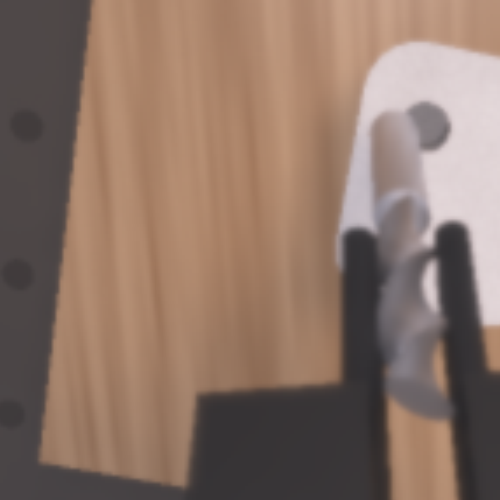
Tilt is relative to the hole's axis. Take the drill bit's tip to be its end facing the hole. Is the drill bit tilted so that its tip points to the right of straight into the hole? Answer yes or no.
no
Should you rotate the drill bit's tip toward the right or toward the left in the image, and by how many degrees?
Toward the right, 2.4°
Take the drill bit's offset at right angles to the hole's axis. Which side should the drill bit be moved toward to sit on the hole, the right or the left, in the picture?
right
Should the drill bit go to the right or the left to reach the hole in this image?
The right
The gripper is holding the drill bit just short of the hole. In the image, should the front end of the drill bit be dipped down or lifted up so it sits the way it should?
down
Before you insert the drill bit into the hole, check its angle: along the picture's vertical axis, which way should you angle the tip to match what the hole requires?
Down
